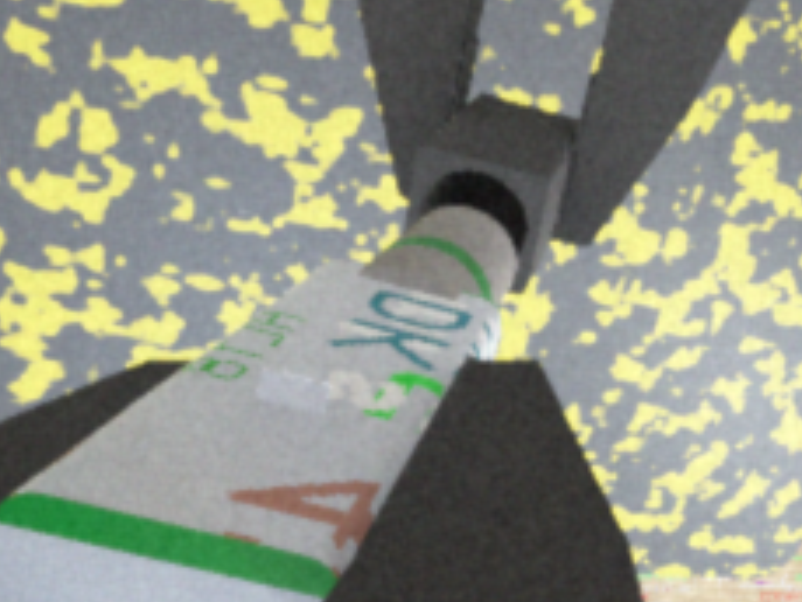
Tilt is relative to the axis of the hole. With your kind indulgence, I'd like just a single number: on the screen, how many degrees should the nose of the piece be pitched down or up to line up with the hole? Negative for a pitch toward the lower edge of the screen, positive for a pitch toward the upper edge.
+7°
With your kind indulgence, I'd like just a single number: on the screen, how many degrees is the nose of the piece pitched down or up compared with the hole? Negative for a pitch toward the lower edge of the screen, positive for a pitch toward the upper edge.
-7°
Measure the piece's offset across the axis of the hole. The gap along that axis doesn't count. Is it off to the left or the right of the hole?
right
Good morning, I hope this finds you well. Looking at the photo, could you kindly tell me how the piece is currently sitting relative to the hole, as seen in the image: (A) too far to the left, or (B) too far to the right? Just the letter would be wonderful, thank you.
B
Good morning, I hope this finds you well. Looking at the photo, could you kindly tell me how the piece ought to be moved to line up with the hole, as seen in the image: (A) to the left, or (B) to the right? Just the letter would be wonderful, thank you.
A
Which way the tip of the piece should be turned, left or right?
It should be turned to the right.
